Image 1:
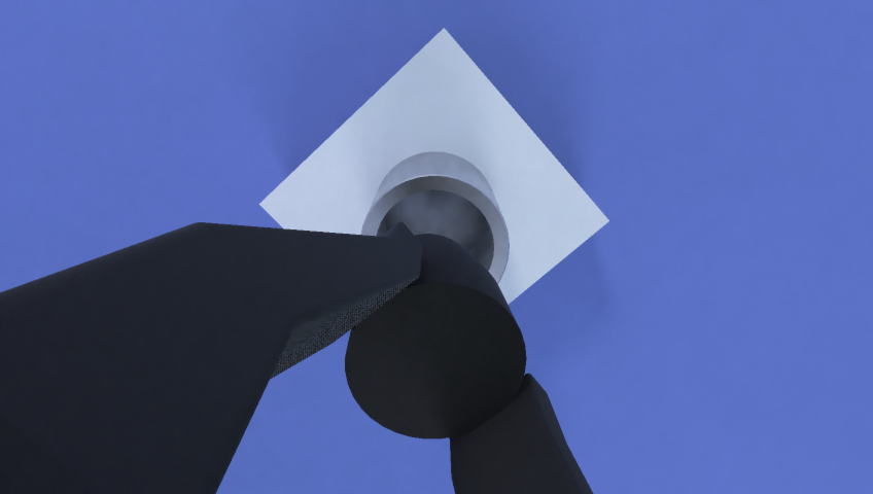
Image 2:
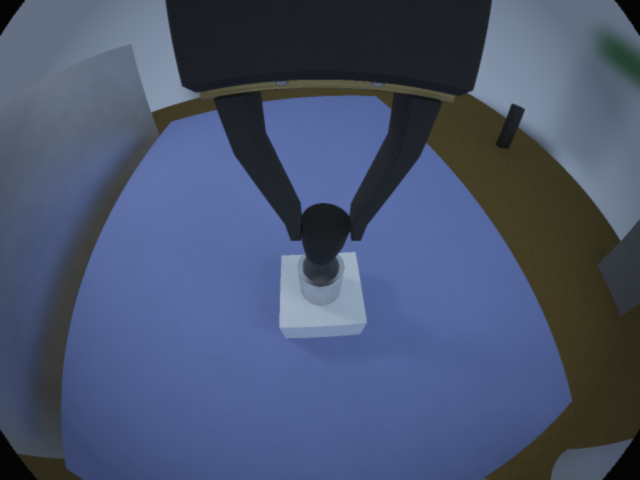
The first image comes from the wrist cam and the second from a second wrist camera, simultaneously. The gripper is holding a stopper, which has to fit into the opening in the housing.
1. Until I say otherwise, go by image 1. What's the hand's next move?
Swing the stopper's tail end 3.8° left and 5.5° toward the camera, pivoting on its leading end. Move the stopper 2 mm right and 1 mm toward the camera. Then push it straight in.
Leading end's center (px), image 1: [426, 281]
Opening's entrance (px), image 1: [434, 248]
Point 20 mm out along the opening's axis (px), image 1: [434, 272]
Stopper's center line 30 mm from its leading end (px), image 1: [434, 347]
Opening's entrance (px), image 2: [320, 266]
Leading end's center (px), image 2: [320, 251]
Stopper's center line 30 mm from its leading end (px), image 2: [325, 227]
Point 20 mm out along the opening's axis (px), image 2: [320, 253]
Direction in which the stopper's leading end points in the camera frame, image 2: [-0.11, 0.62, 0.77]
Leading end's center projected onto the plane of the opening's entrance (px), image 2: [320, 268]
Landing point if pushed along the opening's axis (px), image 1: [427, 251]
